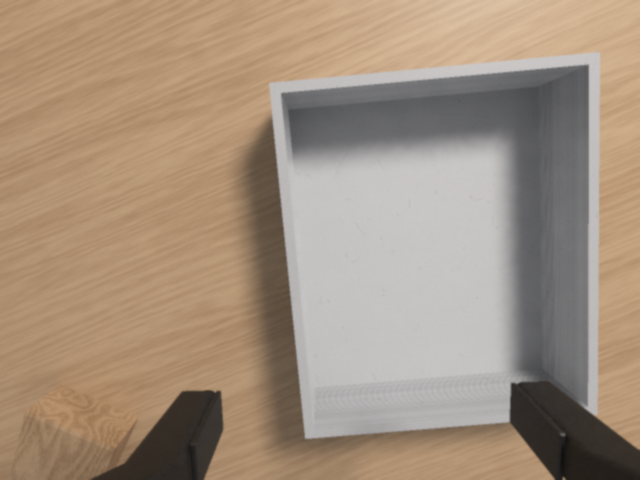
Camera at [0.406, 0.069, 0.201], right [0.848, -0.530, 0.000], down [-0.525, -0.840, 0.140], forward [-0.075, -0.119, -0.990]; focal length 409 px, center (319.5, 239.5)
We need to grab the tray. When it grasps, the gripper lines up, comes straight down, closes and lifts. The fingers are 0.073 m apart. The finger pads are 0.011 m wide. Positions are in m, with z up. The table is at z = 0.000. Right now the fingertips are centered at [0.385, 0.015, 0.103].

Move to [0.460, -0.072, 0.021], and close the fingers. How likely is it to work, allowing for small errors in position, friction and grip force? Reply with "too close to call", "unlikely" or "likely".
too close to call

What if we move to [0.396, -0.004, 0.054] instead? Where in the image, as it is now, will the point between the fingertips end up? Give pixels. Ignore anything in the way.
[401, 362]

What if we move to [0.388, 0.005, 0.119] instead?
[407, 473]

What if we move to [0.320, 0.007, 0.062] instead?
[212, 449]

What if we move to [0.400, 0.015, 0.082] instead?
[399, 344]
